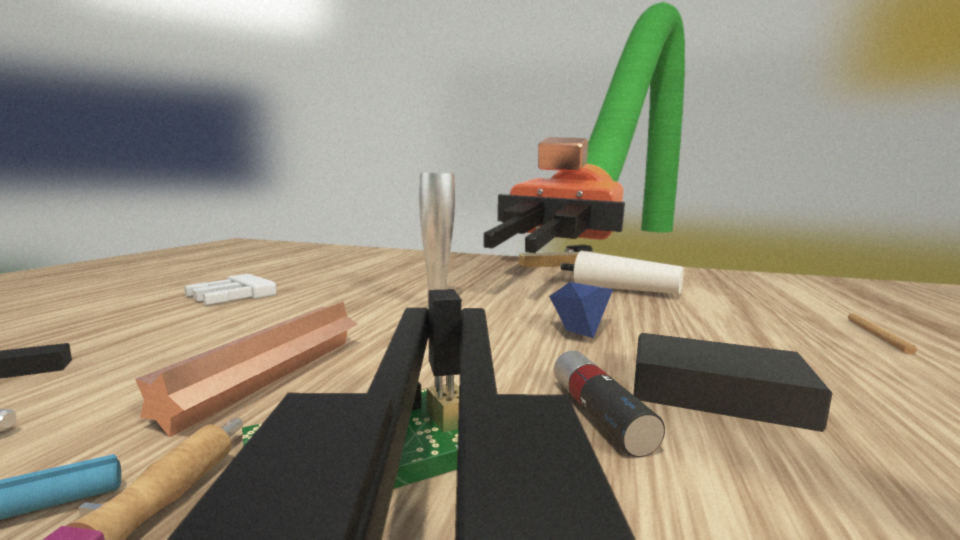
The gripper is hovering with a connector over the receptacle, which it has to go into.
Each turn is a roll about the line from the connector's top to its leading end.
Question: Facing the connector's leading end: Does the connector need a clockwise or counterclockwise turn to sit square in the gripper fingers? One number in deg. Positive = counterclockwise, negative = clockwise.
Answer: 11
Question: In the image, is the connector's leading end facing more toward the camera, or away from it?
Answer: away
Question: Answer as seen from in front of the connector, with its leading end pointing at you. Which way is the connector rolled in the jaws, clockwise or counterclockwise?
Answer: clockwise
